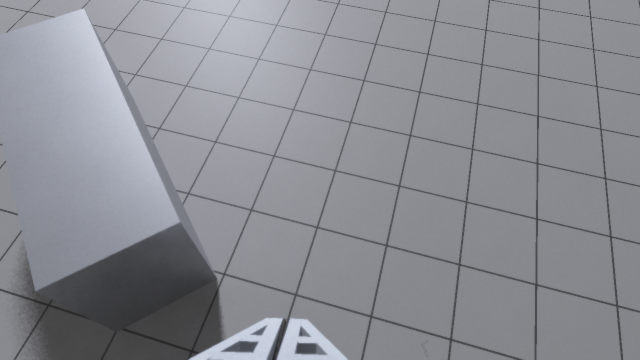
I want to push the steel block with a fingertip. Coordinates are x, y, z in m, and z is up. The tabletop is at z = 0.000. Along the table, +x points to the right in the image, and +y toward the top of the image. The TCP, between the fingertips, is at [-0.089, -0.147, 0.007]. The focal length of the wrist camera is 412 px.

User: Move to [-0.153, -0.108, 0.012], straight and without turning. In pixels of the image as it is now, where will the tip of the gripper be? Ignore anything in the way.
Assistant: [92, 207]

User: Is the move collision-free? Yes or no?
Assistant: No
